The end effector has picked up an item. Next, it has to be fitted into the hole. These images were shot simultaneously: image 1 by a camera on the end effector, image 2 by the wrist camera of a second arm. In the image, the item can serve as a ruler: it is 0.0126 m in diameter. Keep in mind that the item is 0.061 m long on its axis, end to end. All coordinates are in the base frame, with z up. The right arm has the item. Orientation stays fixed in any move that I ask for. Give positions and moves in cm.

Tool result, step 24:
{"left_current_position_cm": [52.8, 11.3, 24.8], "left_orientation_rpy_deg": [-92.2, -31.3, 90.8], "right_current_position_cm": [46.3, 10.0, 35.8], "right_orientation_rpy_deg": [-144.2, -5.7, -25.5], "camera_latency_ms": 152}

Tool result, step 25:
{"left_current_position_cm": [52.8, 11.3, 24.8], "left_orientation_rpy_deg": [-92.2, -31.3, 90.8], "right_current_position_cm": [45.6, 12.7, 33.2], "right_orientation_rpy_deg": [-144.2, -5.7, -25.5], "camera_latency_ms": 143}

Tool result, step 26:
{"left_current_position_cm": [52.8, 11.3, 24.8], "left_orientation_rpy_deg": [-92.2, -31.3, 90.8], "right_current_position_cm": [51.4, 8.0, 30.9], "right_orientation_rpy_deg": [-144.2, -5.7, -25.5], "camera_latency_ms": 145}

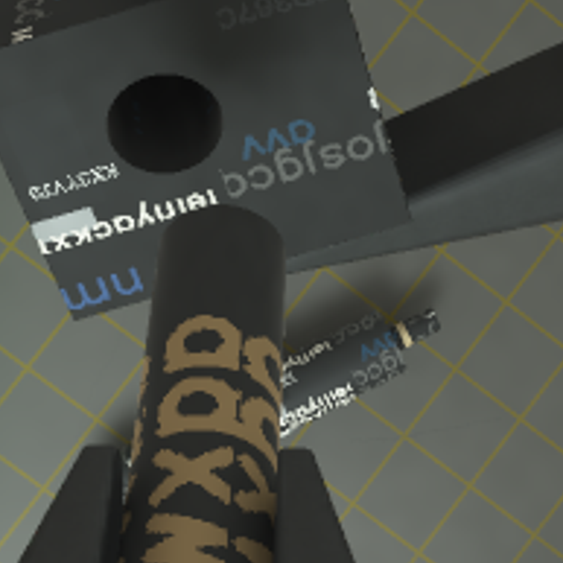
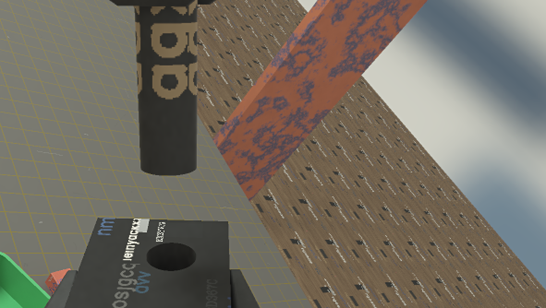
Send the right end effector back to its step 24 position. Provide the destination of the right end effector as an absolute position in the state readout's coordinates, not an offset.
[46.3, 10.0, 35.8]
